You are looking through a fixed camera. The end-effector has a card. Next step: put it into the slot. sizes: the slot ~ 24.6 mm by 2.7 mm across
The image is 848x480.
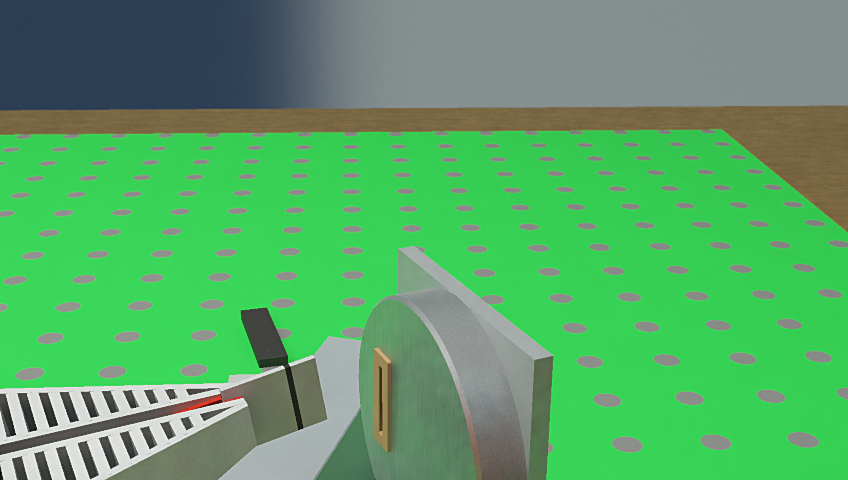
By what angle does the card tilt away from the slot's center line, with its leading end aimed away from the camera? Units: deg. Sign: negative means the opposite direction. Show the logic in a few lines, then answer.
If it were straight, the card would be seen about 73° from end-on
It's seen about 77° from end-on
Its rear end leans 77 - 73 = 4° further from the camera, so its leading end points nearer to the camera
So: -4
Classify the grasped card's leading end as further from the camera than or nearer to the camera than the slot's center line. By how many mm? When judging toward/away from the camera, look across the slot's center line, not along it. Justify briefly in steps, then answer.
Leading end at (320, 387), slot at (380, 400)
Gap along the axis ≈ 16.8 mm
Pushed straight in, it lands at (367, 377)
Its miss has a component of 7.7 px further from the camera
Scale that way ≈ 1.03 px/mm
Offset = 7.7 / 1.03 = 7.5 mm
So: further, 7.5 mm
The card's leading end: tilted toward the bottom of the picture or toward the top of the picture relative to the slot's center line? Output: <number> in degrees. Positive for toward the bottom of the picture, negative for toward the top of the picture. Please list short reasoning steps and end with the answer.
Leading end at (320, 387)
20 mm back along its center line: (263, 408)
If it were straight, that would be at (261, 399)
The difference has a component of 8.8 px toward the bottom of the picture
At about 3.13 px/mm, that's 8.8 / 3.13 = 2.8 mm
Its rear end leans asin(2.8 / 20) = 8° that way, so its leading end points toward the top of the picture
So: -8
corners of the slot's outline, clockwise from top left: (378, 365), (381, 369), (382, 435), (378, 431)
